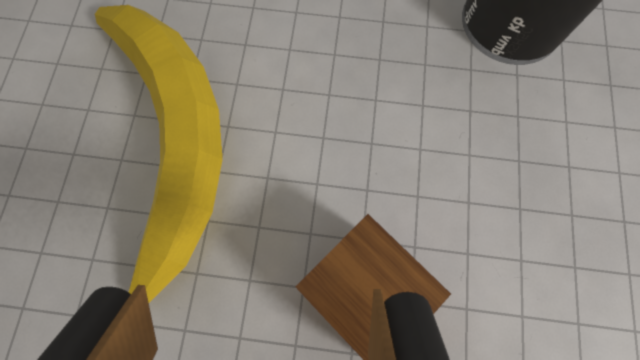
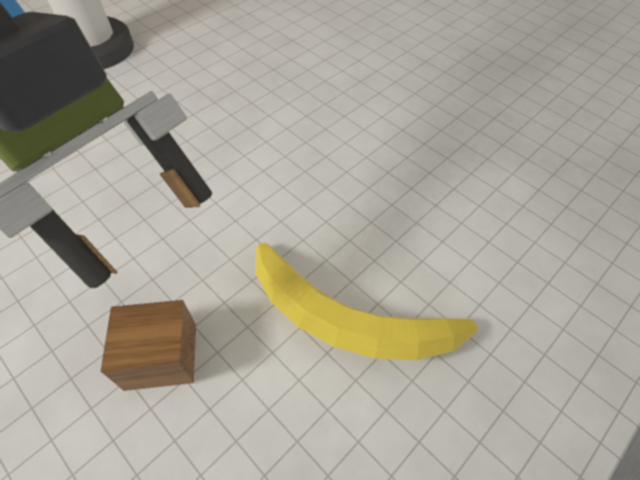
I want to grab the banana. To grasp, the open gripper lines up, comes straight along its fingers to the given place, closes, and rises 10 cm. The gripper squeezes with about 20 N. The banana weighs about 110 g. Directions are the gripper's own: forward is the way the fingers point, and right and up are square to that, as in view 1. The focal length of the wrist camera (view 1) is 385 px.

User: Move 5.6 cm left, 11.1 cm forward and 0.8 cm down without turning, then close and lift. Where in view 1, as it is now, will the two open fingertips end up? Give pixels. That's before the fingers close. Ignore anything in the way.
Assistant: (135, 179) and (243, 180)

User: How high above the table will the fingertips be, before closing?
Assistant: 1.3 cm

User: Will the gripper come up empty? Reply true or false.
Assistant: false
